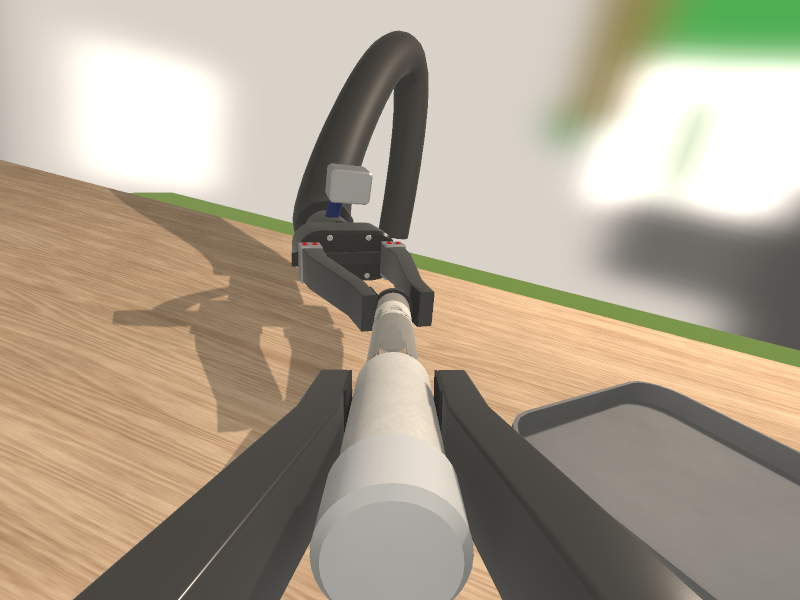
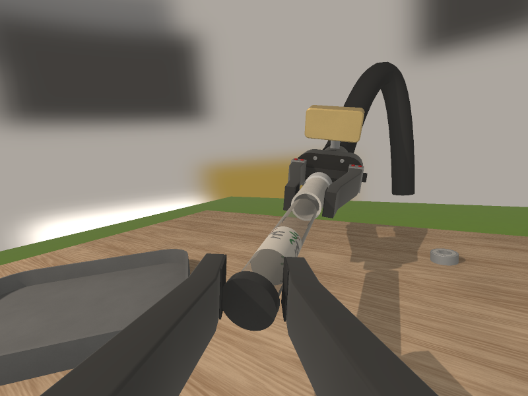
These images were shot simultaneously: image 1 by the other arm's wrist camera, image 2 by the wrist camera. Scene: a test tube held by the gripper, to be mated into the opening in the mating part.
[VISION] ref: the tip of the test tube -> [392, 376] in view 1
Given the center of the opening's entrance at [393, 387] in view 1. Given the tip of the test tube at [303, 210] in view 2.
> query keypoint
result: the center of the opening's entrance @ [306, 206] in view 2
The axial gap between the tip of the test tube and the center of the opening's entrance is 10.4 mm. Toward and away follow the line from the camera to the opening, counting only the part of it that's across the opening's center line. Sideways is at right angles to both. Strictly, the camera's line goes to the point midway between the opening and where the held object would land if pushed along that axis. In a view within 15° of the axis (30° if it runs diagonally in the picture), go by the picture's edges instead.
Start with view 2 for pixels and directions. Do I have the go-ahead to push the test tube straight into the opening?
Yes. It's lined up and straight, so slide it straight in.
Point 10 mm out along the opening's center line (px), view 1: [393, 376]
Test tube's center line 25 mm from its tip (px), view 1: [392, 354]
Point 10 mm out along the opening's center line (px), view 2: [303, 210]
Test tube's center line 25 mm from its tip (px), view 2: [297, 221]
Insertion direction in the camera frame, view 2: [0.32, -0.28, 0.90]
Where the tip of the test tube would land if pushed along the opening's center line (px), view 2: [306, 206]
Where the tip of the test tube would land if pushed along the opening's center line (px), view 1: [392, 388]
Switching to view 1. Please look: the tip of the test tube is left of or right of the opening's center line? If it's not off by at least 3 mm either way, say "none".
none
